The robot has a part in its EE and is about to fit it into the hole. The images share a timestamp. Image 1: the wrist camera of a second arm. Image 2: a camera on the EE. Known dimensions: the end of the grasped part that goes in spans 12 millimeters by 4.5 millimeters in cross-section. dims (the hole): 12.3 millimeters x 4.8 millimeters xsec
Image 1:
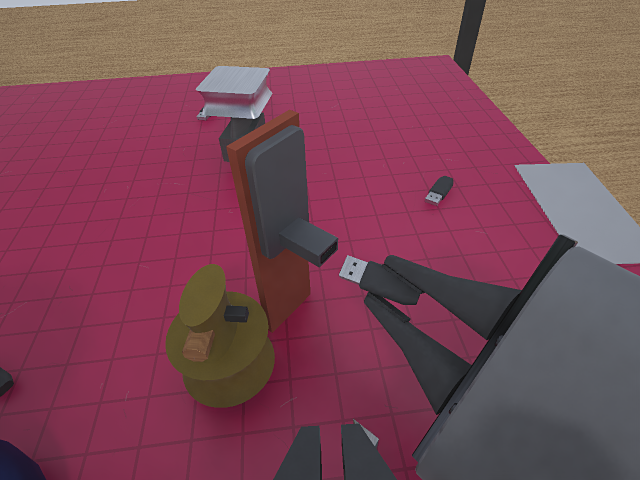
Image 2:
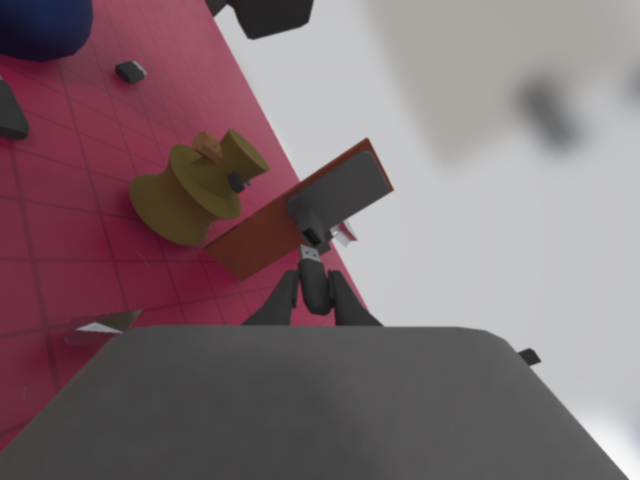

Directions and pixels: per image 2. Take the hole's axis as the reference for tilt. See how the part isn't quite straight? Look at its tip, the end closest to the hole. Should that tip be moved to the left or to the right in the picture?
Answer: Right
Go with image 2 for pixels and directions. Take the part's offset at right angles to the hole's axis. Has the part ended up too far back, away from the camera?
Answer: Yes
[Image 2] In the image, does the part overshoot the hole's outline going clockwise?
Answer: No.
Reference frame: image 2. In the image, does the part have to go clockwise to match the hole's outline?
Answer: Yes.
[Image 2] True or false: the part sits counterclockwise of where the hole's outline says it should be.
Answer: True.
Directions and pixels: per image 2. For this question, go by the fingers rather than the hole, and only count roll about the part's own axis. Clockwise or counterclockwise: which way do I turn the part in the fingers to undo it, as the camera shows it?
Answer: counterclockwise
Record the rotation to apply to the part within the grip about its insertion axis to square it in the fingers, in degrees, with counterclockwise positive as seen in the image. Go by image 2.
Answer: +33°
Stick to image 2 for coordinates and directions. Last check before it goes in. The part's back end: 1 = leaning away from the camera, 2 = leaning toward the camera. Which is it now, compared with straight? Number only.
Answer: 1
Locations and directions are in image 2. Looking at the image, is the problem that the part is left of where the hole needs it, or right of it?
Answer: It's left of it.
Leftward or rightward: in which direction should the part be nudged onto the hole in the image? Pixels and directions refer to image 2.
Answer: Rightward
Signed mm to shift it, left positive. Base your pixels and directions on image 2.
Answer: -3.6 mm
